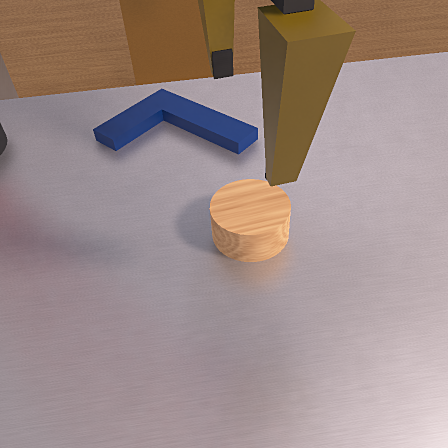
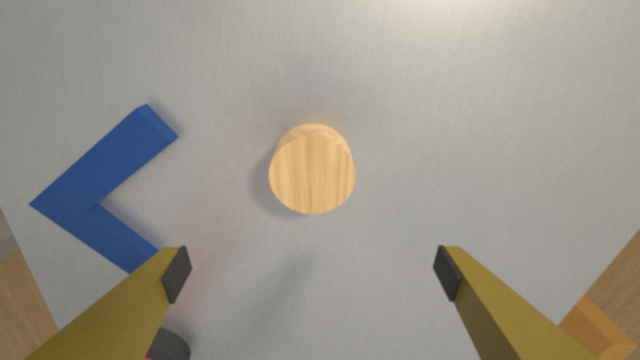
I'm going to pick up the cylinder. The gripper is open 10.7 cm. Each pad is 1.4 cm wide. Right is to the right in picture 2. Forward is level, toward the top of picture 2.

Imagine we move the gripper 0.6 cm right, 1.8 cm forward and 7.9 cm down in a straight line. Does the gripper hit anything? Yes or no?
No
